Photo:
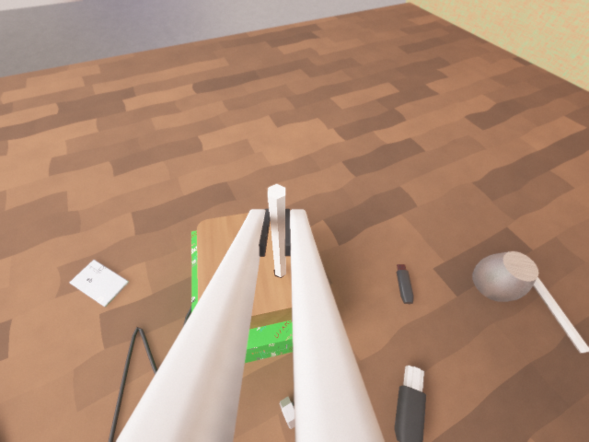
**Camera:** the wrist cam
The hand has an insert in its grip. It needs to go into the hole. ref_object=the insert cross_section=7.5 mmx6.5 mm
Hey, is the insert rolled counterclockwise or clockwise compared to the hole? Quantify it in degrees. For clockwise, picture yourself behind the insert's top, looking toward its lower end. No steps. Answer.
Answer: Clockwise, 11°
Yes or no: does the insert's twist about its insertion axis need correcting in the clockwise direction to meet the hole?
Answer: No
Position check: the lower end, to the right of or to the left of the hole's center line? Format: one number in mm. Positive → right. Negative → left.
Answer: 1
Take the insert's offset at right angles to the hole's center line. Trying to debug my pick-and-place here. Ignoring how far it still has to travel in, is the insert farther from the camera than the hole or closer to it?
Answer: Closer
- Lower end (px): (280, 271)
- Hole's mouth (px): (279, 271)
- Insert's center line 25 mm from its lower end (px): (279, 252)
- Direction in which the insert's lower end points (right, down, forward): [-0.02, 0.56, 0.83]
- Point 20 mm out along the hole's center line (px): (279, 257)
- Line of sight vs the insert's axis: 24°
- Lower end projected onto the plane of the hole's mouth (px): (281, 275)
